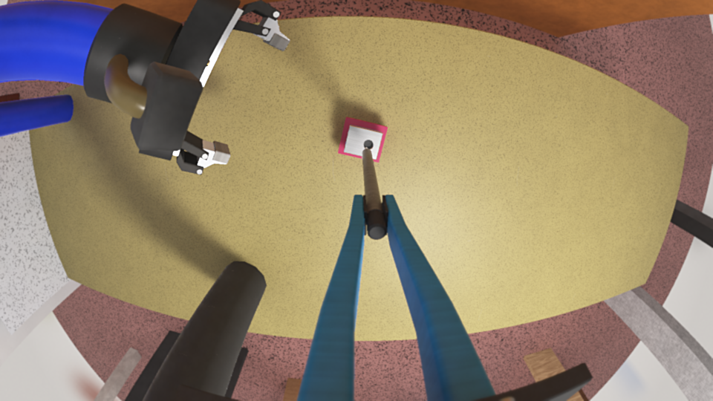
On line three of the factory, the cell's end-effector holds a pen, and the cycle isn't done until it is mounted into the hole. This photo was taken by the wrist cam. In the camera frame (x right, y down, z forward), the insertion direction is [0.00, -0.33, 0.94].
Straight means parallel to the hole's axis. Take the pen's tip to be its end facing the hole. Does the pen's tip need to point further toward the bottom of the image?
Yes

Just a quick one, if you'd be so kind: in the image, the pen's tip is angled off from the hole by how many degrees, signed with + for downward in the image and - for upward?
-7.2°

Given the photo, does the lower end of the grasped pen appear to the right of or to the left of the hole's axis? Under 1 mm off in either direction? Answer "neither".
Left

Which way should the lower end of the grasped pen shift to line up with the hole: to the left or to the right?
Right

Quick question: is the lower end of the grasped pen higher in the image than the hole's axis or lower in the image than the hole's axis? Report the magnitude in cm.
Lower, 0.03 cm
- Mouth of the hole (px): [368, 144]
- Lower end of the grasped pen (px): [366, 147]
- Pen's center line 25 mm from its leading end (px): [367, 154]
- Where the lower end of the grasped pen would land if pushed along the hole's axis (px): [365, 145]
